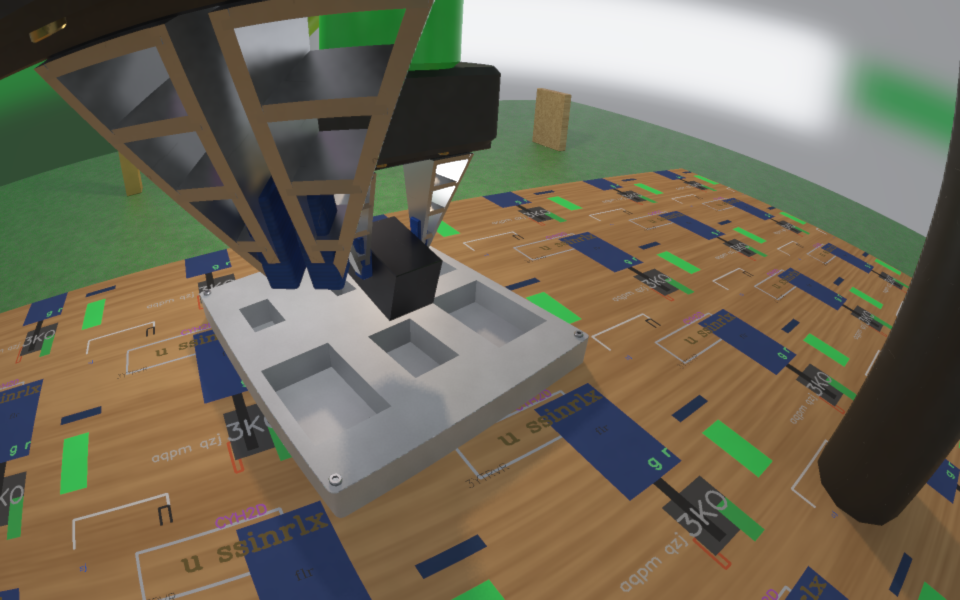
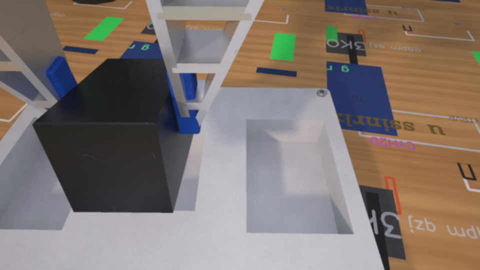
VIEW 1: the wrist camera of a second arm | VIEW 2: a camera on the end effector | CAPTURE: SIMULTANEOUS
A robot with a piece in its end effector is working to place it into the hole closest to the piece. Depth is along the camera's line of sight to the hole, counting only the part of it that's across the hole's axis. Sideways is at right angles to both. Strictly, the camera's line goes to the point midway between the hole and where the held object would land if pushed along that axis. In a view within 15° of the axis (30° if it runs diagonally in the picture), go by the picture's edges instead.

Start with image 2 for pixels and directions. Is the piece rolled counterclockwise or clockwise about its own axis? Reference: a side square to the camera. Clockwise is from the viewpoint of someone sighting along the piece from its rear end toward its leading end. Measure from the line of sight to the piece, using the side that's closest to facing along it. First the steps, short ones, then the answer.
Across its leading end, its midline runs from (105, 164) to (184, 164)
Square to the camera, that would run from (102, 174) to (184, 154)
So it's rolled about 24° clockwise
Final answer: Clockwise
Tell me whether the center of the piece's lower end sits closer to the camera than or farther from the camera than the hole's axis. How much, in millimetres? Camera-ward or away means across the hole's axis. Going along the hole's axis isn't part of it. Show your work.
Image 2: leading end at (145, 164), hole at (168, 166)
Image 1: leading end at (388, 287), hole at (412, 345)
Let g be the gap along the axis, d the offset away from image 2's camera, and s the offset to the right in image 2
s ≈ -8.0 mm
In image 2 it looks 2.9 mm out along the axis: 0.62 g + 0.78 d + 0.04 s = 2.9
In image 1 it looks 31.6 mm out along the axis: 0.79 g - 0.29 d - 0.54 s = 31.6
Solving: g = 27.9 mm, d = -18.1 mm
Final answer: 18.1 mm closer
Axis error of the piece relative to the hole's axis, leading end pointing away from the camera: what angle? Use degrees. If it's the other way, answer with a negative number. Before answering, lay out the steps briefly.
If it were straight, the piece would be seen about 40° from end-on
It's seen about 53° from end-on
Its rear end leans 53 - 40 = 13° farther from the camera, so its leading end points closer to the camera
Final answer: -13
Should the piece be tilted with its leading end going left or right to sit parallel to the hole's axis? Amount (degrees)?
5° right
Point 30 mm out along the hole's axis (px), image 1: (411, 299)
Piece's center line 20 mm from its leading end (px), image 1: (392, 259)
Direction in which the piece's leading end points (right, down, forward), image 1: [-0.22, 0.74, 0.64]
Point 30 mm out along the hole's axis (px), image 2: (154, 119)
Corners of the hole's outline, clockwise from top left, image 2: (147, 130), (205, 131), (194, 210), (122, 209)
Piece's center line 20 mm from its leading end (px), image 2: (133, 114)
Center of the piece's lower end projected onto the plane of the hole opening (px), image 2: (161, 204)
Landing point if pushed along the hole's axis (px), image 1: (391, 329)
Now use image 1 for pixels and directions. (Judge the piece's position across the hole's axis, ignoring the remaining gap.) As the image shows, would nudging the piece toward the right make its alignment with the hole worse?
No
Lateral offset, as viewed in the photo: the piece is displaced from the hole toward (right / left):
Left
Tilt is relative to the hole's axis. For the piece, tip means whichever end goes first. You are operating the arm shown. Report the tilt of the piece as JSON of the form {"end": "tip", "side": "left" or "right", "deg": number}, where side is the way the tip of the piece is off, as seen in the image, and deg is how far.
{"end": "tip", "side": "left", "deg": 8}
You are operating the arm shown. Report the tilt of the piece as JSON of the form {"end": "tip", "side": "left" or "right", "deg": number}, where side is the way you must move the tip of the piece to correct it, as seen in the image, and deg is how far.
{"end": "tip", "side": "right", "deg": 8}
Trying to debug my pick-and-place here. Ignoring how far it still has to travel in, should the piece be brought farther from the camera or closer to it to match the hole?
Closer
